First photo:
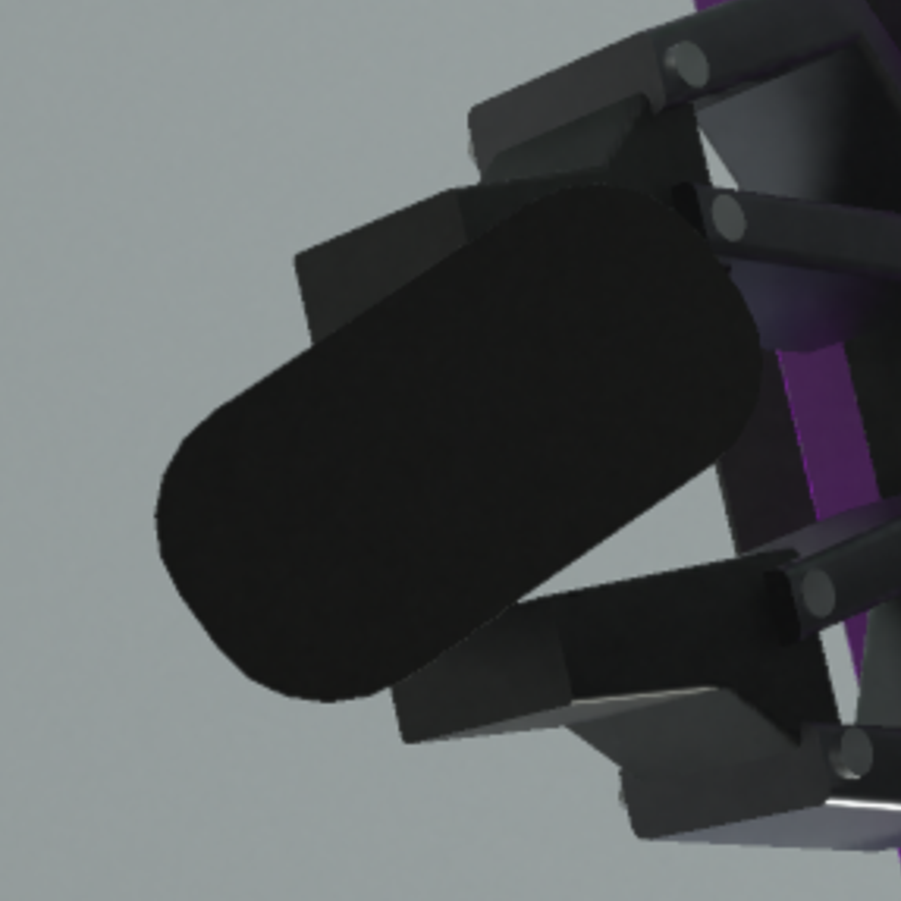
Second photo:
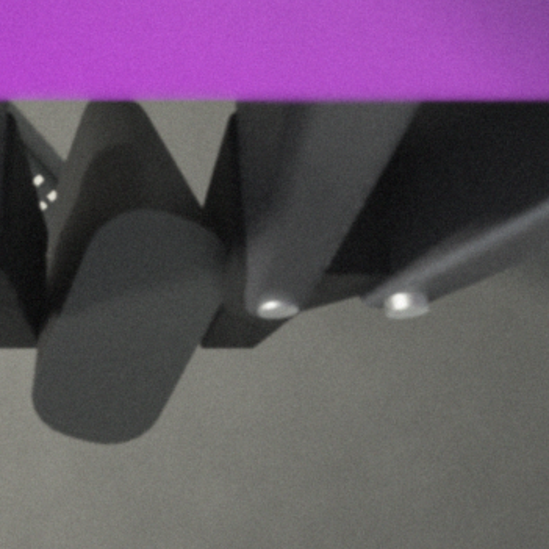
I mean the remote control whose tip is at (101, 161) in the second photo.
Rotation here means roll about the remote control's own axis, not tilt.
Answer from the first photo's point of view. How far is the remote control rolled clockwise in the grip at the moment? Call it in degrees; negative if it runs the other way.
-22

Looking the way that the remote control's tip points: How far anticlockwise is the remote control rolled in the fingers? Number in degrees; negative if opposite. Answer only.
-22

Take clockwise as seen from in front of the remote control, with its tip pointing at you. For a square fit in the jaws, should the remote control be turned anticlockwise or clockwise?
clockwise

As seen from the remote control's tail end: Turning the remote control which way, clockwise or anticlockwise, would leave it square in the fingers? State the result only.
anticlockwise
